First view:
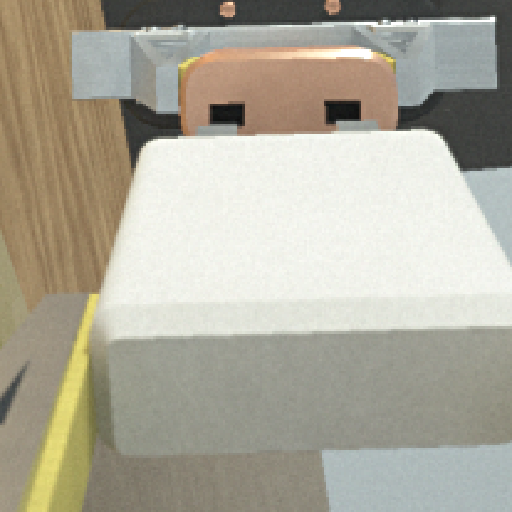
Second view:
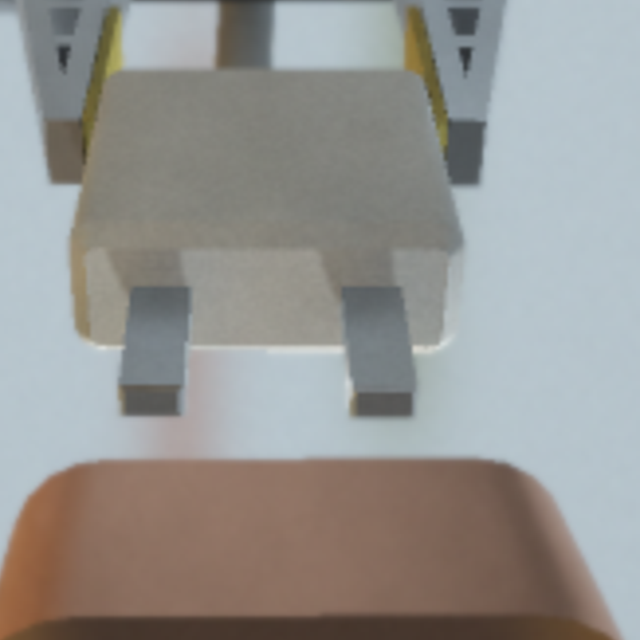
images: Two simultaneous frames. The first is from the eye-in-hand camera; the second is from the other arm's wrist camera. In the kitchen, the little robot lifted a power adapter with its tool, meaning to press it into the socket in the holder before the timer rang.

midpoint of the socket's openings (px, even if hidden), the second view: (277, 545)
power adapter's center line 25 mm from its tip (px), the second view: (265, 254)
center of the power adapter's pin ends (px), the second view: (267, 404)
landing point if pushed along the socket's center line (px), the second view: (278, 545)
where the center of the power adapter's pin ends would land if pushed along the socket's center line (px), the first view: (284, 113)
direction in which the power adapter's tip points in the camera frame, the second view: [-0.02, 0.48, -0.88]
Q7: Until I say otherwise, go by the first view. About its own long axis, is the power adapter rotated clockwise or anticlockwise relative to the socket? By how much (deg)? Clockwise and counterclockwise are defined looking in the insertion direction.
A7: 0 degrees
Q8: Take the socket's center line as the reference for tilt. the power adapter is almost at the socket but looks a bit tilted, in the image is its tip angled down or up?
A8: its tip is angled up.
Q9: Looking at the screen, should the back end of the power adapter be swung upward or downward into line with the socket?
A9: upward
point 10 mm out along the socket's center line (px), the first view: (285, 120)
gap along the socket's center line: 25.0 mm
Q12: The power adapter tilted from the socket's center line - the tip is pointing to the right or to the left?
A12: left
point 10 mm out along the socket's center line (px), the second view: (273, 481)
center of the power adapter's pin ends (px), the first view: (287, 133)
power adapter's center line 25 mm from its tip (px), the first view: (296, 215)
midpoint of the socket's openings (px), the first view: (284, 113)
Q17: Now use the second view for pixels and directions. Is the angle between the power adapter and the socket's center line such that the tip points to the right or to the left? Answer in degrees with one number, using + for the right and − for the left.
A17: -2
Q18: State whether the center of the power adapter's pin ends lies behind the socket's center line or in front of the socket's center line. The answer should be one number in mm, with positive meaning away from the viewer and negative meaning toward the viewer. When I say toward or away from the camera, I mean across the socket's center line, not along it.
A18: 0.0
